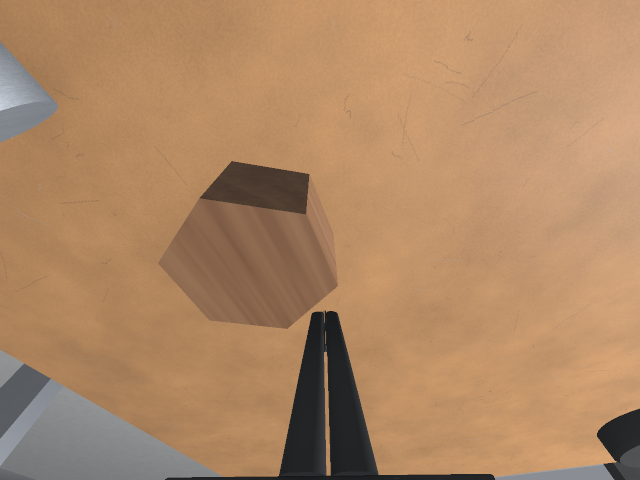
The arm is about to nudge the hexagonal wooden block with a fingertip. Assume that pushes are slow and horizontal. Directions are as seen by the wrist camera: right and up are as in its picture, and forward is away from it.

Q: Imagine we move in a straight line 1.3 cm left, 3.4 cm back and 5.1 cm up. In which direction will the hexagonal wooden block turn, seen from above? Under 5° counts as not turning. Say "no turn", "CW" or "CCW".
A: CCW
